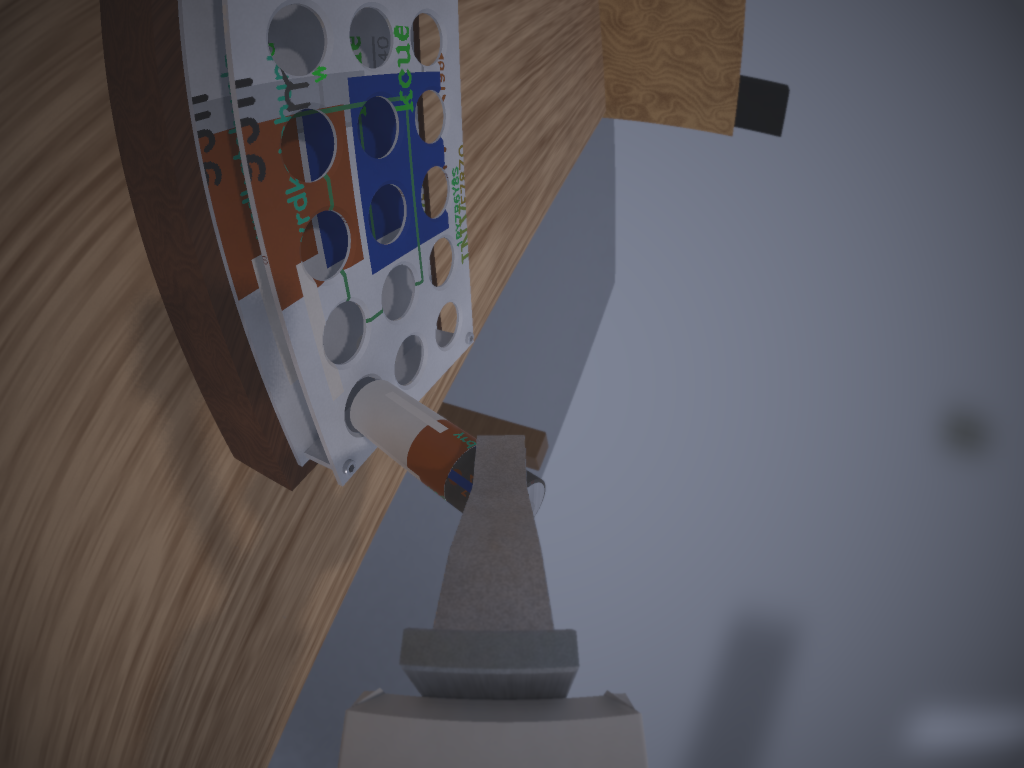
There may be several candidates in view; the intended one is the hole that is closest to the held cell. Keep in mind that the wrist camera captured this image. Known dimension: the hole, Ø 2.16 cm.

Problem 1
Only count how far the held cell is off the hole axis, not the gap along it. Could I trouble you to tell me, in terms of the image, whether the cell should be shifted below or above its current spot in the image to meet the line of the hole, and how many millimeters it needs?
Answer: Below, 0.8 mm

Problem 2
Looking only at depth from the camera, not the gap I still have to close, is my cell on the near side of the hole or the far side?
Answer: It's on the near side.

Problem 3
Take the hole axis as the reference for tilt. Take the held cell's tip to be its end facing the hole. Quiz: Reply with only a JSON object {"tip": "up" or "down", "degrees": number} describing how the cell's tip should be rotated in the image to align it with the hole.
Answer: {"tip": "down", "degrees": 13}

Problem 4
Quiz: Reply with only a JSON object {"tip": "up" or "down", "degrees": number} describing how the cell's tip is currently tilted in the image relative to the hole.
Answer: {"tip": "up", "degrees": 13}

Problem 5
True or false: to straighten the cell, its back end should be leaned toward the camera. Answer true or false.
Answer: false
